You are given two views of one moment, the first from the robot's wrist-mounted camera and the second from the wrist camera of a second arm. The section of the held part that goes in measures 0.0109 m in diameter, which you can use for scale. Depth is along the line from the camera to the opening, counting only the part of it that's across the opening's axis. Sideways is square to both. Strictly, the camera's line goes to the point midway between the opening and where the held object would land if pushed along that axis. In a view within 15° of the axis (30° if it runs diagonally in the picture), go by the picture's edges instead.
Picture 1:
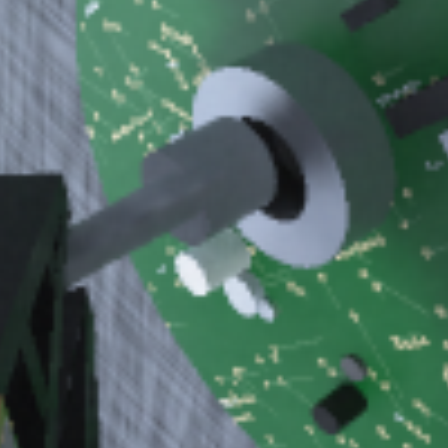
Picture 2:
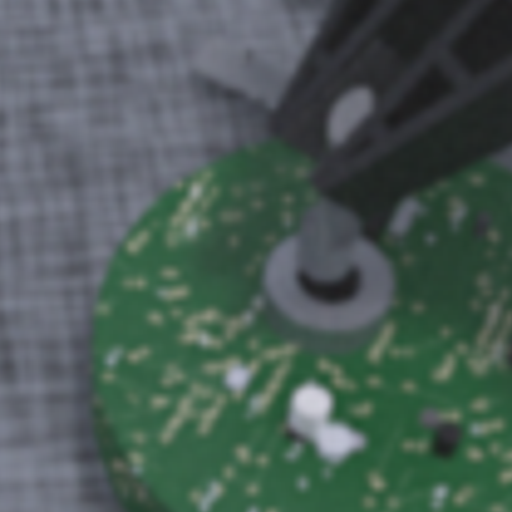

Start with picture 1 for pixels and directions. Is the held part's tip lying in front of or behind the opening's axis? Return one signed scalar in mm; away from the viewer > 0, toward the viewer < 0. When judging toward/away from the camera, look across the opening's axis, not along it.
-1.6
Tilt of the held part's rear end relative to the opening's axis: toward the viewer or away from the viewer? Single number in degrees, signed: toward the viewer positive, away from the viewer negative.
-1
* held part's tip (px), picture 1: (243, 160)
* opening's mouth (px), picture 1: (264, 170)
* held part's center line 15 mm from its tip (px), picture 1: (133, 221)
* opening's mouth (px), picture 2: (329, 278)
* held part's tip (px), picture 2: (324, 259)
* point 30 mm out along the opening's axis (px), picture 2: (351, 170)
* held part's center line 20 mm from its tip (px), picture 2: (337, 189)
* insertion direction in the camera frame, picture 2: [0.00, 0.68, 0.73]
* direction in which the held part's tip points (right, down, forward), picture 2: [0.01, 0.66, 0.75]
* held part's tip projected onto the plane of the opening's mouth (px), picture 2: (322, 268)
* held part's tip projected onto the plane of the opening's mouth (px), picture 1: (262, 149)
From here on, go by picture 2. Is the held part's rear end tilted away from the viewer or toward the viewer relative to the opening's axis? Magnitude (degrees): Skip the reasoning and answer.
toward, 1°
